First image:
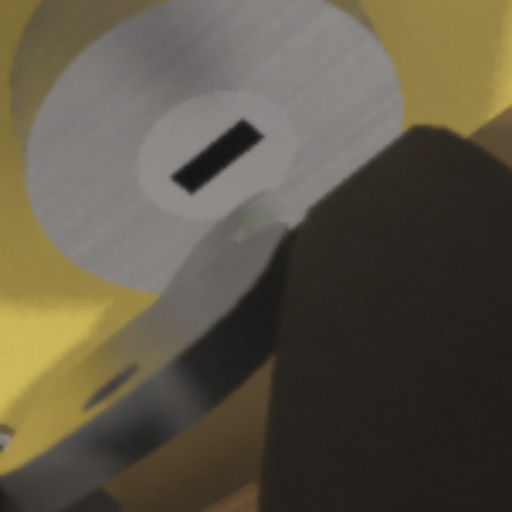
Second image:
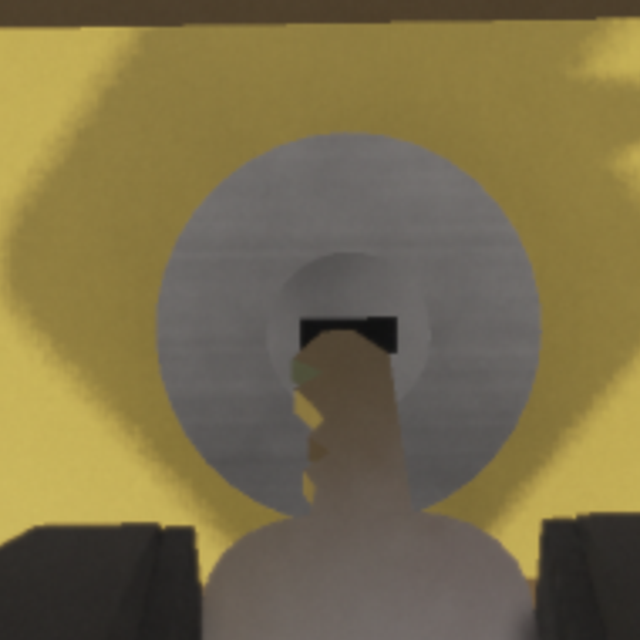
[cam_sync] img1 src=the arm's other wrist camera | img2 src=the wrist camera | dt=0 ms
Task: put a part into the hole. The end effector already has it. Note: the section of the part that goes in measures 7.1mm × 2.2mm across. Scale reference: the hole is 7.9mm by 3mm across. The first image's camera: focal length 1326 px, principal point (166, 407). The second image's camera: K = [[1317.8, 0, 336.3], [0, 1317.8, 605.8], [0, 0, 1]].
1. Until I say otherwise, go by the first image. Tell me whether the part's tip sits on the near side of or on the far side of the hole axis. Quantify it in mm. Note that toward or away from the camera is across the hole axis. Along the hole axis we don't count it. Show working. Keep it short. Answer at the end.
Tip at (249, 215), hole at (216, 157)
Gap along the axis ≈ 7.9 mm
Pushed straight in, it lands at (226, 149)
Its miss has a component of 3.3 px to the near side
Scale that way ≈ 9.39 px/mm
Offset = 3.3 / 9.39 = 0.4 mm
So: near side, 0.4 mm
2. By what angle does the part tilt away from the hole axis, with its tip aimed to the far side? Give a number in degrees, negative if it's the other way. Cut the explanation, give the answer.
31
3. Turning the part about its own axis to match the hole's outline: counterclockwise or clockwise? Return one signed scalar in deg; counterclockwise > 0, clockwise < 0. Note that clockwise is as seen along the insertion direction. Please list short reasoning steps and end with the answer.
Across its tip, its midline runs from (241, 203) to (258, 226)
Matched to the hole, that would run from (241, 203) to (258, 226)
So it's rolled about 0°
So: 0
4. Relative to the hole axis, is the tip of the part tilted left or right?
right
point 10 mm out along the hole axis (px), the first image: (245, 240)
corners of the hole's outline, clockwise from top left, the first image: (168, 177), (243, 117), (265, 136), (191, 195)
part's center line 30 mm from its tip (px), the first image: (153, 371)
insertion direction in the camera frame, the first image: [-0.19, -0.76, 0.63]
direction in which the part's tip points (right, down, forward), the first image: [0.24, -0.42, 0.87]
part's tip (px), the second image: (337, 342)
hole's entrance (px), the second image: (349, 336)
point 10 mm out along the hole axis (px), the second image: (352, 345)
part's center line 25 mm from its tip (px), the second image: (364, 596)
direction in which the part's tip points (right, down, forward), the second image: [-0.07, -0.76, 0.64]
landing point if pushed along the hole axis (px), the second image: (336, 335)
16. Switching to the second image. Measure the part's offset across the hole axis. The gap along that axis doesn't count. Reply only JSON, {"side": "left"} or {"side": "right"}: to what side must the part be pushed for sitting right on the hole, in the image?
{"side": "right"}
